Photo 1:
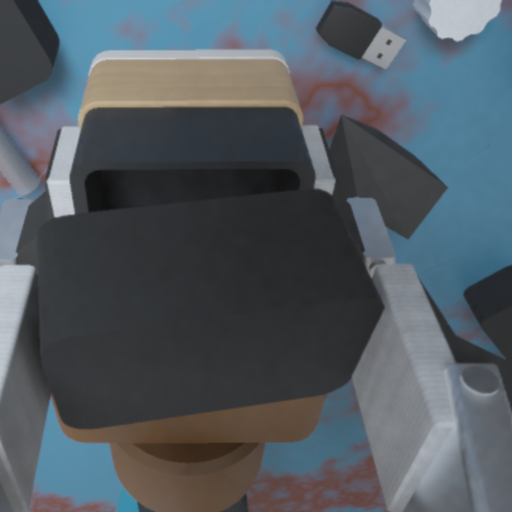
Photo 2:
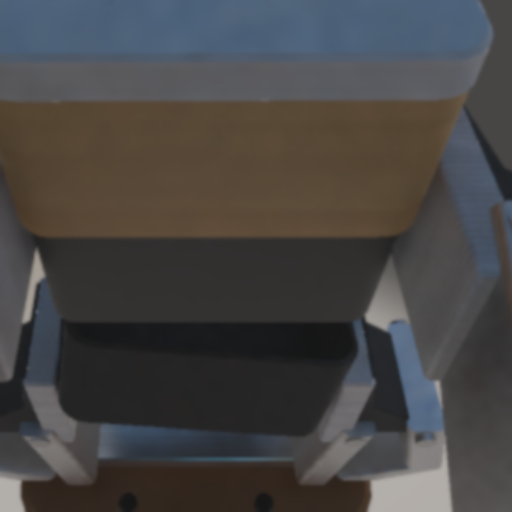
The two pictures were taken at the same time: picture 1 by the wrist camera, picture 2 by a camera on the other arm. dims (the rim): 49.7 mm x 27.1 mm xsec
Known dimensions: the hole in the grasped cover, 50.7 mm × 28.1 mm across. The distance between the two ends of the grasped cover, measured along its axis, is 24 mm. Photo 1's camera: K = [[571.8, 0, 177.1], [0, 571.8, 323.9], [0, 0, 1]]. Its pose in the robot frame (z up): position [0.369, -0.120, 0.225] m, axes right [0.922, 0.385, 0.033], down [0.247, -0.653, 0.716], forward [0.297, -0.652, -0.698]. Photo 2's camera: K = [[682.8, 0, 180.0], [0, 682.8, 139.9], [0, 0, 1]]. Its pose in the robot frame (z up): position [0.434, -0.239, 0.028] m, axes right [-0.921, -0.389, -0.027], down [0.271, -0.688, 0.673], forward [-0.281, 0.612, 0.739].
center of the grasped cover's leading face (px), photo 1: (187, 260)
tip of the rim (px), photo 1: (191, 218)
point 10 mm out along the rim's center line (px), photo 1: (192, 248)
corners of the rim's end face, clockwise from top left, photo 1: (66, 162), (319, 161), (299, 267), (83, 268)
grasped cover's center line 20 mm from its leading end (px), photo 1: (208, 348)
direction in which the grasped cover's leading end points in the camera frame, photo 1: [-0.17, -0.81, 0.57]
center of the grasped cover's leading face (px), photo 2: (212, 286)
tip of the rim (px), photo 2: (209, 247)
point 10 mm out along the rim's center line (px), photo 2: (208, 278)
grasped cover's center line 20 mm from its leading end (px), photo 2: (194, 348)
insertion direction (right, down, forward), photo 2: [-0.01, -0.67, -0.74]
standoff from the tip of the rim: 17.3 mm
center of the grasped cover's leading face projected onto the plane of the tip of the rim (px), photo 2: (215, 233)
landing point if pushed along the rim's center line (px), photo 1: (186, 208)
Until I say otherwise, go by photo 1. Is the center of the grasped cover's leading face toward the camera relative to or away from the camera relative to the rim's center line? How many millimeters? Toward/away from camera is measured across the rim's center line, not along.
toward, 2.7 mm
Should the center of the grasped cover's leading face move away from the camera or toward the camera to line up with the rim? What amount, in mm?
away, 2.7 mm
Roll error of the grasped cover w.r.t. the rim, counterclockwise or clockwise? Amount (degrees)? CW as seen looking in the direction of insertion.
0°
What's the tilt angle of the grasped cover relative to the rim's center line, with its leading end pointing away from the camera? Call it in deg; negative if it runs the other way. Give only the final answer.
-9
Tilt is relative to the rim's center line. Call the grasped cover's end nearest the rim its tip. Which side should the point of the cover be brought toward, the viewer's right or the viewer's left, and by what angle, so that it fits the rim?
The viewer's right, 9°
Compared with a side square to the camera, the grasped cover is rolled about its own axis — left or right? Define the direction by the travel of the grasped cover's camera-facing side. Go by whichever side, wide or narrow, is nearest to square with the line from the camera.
right
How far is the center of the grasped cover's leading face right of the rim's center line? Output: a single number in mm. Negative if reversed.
-1.0
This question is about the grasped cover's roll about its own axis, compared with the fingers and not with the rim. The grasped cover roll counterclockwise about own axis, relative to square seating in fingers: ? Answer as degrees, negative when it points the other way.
-1
